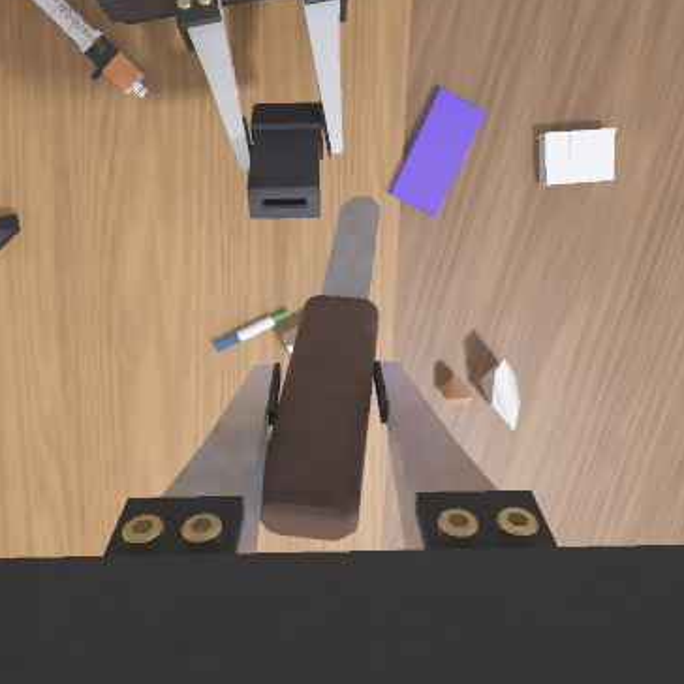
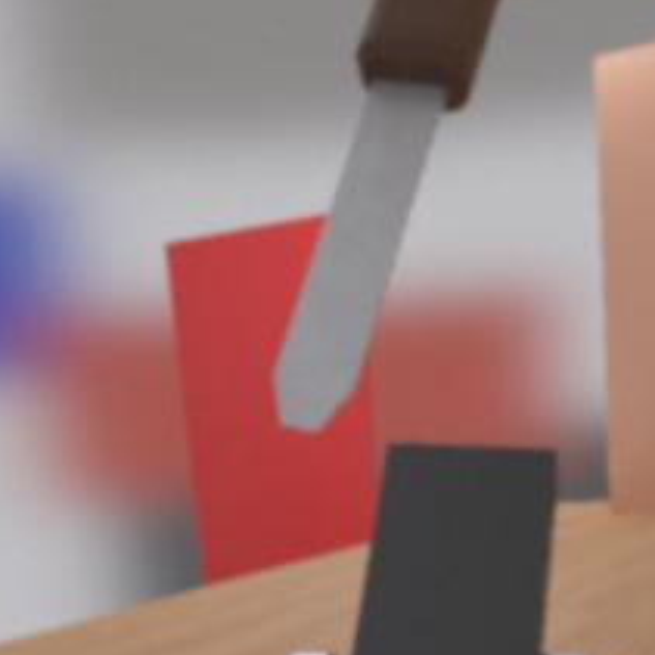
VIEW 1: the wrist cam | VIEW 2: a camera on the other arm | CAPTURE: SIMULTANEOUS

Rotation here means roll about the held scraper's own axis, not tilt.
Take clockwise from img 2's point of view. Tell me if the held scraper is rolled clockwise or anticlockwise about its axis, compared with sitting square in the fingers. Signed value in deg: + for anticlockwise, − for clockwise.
0
